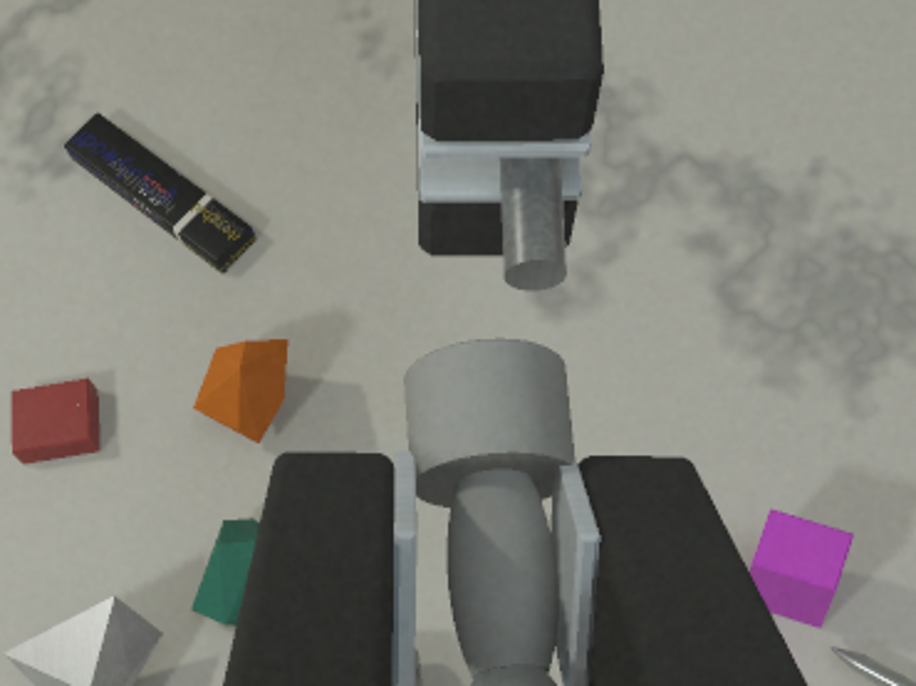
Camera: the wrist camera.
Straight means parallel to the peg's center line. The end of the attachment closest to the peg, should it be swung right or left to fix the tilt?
It should be swung right.

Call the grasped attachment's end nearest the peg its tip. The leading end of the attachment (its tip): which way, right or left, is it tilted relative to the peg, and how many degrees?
Left, 2.8°

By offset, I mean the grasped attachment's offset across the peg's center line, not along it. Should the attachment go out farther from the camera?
No

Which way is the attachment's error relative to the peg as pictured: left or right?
Left

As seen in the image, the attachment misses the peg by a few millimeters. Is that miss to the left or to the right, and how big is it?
To the left, 5.3 mm

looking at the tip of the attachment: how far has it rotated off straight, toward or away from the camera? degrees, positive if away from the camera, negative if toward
-1.7°

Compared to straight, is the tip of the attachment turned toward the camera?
Yes
